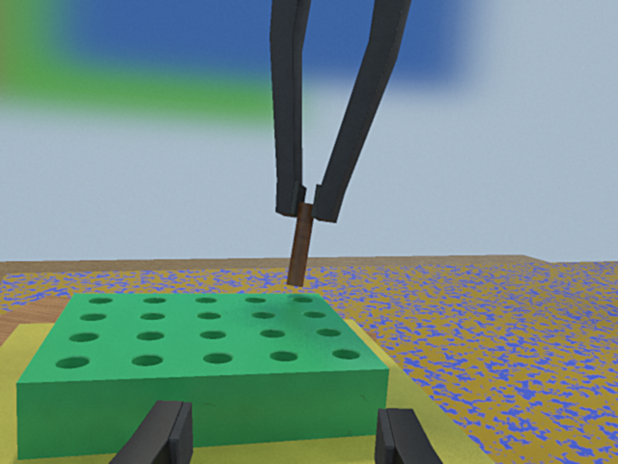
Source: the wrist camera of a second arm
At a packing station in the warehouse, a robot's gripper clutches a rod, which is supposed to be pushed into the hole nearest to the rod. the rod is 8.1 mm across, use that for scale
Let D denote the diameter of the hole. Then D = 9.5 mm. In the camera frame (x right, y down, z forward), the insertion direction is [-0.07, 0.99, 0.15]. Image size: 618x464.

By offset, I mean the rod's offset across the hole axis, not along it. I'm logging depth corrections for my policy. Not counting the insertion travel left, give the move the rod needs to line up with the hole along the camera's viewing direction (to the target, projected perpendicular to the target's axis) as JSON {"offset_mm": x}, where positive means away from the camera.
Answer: {"offset_mm": -5}
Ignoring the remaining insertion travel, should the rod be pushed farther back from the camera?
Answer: No.
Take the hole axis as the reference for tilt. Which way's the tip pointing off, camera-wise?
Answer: Toward the camera.
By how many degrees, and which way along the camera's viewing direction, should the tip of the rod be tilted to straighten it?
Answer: 12° away from the camera
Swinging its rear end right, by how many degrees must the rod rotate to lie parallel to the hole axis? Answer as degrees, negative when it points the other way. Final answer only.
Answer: -5
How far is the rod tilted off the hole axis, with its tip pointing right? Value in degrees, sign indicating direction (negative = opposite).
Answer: -5
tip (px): (294, 285)
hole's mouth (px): (302, 299)
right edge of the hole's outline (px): (312, 300)
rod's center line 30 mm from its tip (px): (304, 223)
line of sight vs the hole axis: 74 deg
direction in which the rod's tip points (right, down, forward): [-0.16, 0.99, -0.07]
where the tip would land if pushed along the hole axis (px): (293, 295)
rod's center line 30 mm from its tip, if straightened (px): (298, 222)
